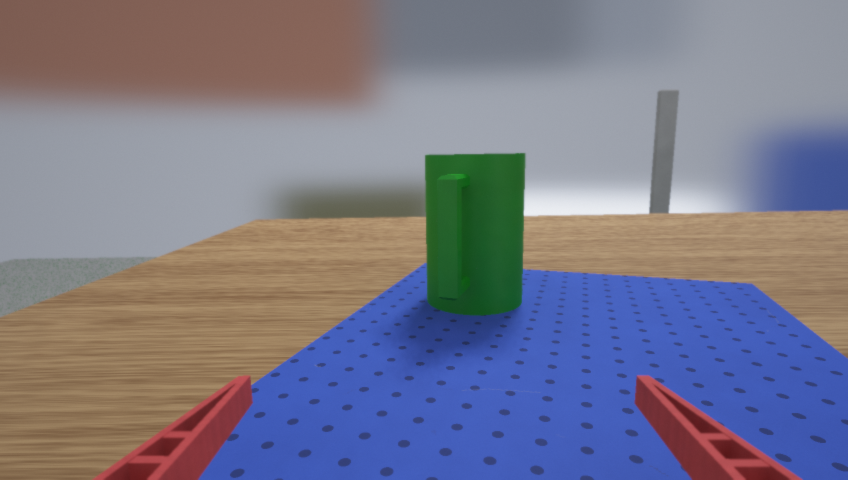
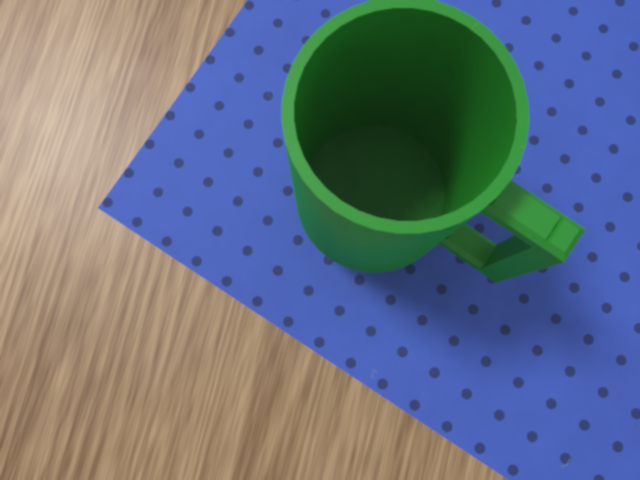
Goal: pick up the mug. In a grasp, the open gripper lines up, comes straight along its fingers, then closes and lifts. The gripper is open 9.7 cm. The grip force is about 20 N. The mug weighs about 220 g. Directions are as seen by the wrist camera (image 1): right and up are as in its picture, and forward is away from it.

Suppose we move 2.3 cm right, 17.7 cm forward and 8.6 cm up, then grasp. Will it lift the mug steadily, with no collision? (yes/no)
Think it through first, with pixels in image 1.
Open fingertips: (391, 165) and (543, 163)
Their height above the table: 9.8 cm
Way in: clear.
The fingers overlap it by 0.8 cm from their tips.
They meet a corner or a slope.
That's too steep for friction to hold.
Answer: no

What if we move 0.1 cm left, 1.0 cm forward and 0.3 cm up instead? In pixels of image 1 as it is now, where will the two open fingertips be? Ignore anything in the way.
(262, 368) and (616, 368)

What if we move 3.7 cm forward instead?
(292, 353) and (583, 353)

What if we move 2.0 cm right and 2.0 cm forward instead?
(344, 368) and (674, 367)

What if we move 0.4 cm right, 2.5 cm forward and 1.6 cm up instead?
(295, 310) and (611, 308)

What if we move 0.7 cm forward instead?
(261, 381) and (623, 380)

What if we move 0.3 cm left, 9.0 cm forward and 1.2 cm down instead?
(319, 350) and (535, 350)

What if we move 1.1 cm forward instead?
(266, 376) and (616, 376)
